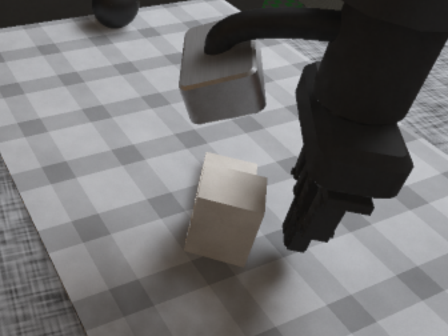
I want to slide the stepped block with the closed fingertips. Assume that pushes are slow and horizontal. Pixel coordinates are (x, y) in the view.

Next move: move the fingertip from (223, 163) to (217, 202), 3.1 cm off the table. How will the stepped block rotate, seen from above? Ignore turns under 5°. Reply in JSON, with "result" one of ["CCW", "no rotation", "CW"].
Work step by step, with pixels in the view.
In the view, it goes mostly down.
The center of mass is at (225, 206). Projected to the push's height, it's at (229, 191).
The push's line passes left of the center of mass.
Pushing down, left of the center of mass, turns it counterclockwise.
Answer: {"result": "CCW"}
